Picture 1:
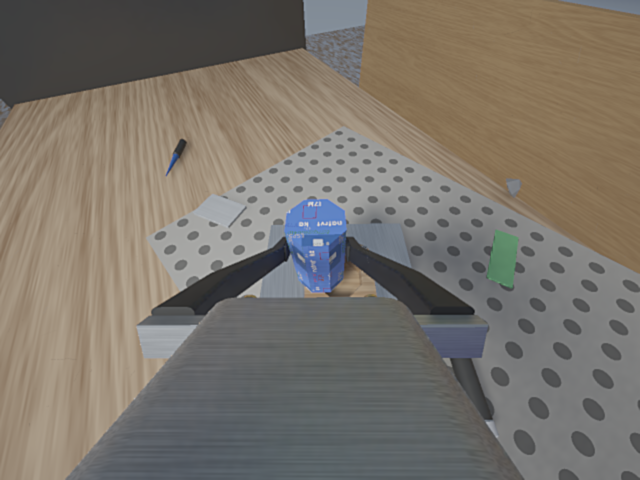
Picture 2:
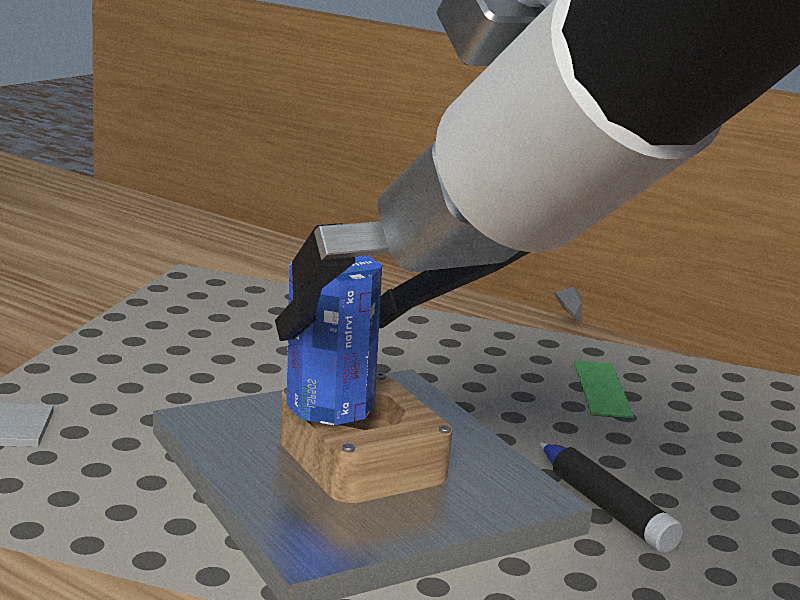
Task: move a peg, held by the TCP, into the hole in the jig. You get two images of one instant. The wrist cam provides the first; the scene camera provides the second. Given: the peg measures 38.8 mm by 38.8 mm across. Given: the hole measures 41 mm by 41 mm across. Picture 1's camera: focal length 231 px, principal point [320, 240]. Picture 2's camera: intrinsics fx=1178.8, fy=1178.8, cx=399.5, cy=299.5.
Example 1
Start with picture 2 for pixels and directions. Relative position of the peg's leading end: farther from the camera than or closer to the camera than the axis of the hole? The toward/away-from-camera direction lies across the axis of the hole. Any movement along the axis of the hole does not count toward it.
Closer
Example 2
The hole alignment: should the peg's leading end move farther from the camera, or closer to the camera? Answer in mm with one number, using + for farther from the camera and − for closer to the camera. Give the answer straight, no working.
7
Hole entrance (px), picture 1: [338, 274]
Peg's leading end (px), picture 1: [320, 271]
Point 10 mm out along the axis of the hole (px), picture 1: [339, 269]
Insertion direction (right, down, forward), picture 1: [0.02, 0.58, 0.82]
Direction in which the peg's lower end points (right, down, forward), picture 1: [0.05, 0.58, 0.82]
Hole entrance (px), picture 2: [360, 407]
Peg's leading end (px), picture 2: [330, 404]
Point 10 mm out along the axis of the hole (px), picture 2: [361, 389]
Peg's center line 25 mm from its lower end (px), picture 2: [332, 356]
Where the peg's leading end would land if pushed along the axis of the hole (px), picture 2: [330, 412]
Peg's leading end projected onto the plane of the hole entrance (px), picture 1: [320, 273]
